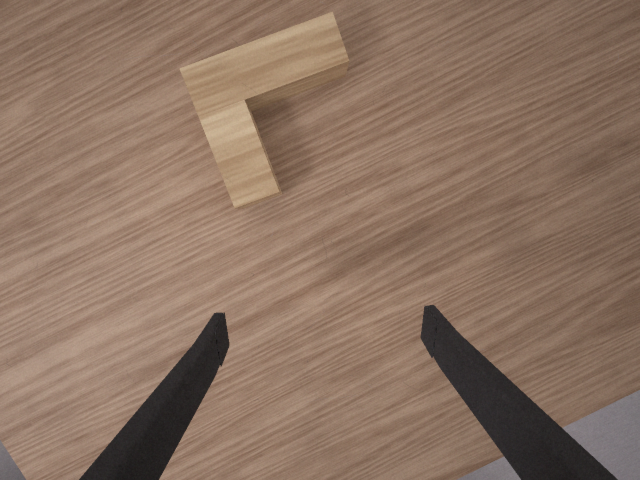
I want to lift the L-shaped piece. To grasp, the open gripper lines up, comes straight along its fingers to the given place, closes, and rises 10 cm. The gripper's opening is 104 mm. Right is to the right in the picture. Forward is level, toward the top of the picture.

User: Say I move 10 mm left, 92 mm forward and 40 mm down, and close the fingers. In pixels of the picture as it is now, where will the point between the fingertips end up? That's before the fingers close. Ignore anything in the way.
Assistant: (306, 163)

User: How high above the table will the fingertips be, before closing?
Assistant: 8 mm

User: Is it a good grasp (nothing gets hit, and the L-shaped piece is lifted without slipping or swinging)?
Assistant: No.

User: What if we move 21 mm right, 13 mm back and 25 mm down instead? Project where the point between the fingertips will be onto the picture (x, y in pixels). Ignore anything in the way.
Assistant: (357, 330)

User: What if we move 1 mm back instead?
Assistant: (325, 328)

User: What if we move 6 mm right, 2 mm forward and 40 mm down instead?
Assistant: (331, 299)

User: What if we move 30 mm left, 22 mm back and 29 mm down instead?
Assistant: (276, 342)

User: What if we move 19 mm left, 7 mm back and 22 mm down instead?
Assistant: (293, 323)

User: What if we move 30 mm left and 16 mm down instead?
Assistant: (272, 315)

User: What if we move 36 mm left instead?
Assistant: (258, 326)
